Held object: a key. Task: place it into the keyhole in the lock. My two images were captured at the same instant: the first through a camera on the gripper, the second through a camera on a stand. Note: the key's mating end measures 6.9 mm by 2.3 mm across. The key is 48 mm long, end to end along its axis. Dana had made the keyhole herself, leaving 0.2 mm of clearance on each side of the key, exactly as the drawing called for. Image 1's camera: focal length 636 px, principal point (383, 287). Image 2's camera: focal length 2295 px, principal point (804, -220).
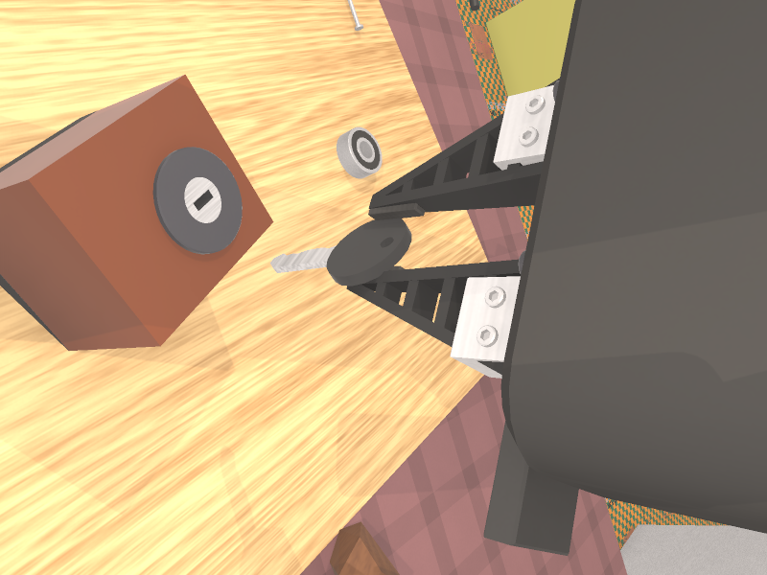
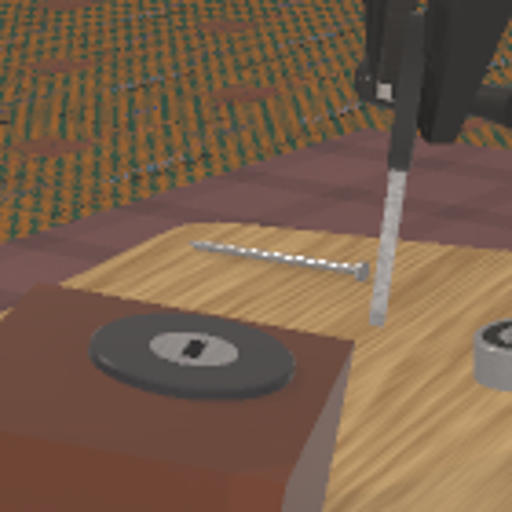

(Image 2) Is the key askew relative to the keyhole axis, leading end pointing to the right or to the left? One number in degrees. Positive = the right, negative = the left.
3
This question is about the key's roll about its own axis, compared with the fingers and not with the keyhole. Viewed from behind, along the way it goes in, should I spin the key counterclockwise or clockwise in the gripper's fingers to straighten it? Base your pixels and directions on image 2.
counterclockwise
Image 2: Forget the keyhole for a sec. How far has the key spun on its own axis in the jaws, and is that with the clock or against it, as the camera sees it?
24 degrees with the clock
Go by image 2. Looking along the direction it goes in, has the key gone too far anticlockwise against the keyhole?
Yes
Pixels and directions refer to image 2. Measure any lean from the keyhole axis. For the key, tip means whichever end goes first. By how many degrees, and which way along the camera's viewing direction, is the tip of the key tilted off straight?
4° away from the camera
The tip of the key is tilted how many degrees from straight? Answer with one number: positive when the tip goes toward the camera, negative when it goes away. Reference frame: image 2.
-4°
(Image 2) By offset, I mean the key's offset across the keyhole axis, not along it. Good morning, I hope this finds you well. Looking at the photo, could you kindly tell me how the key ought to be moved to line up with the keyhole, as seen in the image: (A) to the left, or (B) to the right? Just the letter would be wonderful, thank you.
A
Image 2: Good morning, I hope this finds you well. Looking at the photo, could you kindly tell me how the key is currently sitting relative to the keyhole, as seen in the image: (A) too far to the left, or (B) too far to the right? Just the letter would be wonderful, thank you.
B
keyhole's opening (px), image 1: (203, 200)
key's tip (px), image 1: (274, 263)
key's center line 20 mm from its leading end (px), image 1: (323, 256)
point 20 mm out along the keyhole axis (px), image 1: (254, 187)
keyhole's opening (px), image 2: (194, 349)
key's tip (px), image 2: (376, 323)
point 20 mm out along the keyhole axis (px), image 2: (218, 219)
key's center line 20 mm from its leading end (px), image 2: (395, 196)
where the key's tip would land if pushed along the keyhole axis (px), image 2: (366, 374)
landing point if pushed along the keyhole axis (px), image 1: (254, 266)
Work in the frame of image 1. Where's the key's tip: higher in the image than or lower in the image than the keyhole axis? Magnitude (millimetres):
21.3 mm lower
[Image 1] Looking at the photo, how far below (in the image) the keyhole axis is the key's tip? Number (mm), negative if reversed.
21.3
